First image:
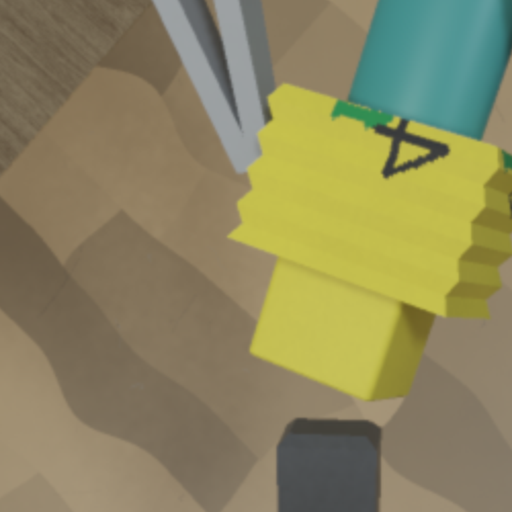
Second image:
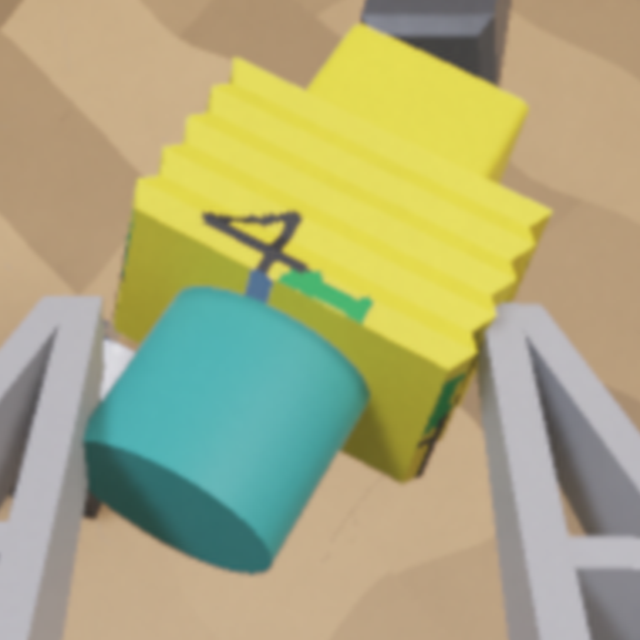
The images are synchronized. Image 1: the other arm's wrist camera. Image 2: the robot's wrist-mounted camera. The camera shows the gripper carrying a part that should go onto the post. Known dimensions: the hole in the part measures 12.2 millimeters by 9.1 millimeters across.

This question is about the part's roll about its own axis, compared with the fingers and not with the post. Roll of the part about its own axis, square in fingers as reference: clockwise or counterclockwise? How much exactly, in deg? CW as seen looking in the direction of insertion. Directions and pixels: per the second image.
Clockwise, 11°
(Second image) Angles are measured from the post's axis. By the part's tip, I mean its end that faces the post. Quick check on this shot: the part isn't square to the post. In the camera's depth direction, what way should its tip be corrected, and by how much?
Away from the camera, 11°
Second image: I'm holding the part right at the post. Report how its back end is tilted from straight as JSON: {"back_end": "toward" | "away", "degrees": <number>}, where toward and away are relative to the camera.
{"back_end": "away", "degrees": 11}
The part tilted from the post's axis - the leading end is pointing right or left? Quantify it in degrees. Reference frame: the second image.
Right, 15°
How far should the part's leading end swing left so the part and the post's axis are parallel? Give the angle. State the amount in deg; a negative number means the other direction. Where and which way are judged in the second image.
15
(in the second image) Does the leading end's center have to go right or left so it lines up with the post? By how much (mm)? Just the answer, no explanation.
Left, 0.6 mm
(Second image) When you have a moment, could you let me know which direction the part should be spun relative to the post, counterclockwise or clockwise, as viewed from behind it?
Counterclockwise
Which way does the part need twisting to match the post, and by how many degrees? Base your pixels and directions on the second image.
Counterclockwise, 20°
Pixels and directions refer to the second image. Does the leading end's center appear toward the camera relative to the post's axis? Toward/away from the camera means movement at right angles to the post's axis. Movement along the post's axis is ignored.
No
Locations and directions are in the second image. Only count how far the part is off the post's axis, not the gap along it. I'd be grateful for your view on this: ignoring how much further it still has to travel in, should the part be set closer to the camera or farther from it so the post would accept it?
closer
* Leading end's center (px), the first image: (329, 375)
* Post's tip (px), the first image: (330, 426)
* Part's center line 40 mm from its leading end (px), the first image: (446, 16)
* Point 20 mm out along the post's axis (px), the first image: (330, 252)
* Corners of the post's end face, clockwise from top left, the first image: (295, 417), (370, 420), (366, 436), (288, 433)
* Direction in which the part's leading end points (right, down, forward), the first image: [-0.30, 0.92, 0.26]
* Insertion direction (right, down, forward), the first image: [0.01, 0.93, 0.35]
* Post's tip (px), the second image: (427, 64)
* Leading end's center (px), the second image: (424, 113)
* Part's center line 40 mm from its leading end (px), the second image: (196, 462)
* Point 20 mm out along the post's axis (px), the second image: (400, 195)
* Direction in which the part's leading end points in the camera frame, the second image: [0.47, -0.59, 0.66]
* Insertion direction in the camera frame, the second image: [0.21, -0.51, 0.83]
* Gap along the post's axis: 5.7 mm
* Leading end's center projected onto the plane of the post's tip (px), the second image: (431, 79)
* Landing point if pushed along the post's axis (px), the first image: (329, 422)
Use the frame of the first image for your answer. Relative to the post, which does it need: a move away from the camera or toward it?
toward
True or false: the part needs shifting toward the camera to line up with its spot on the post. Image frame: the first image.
True
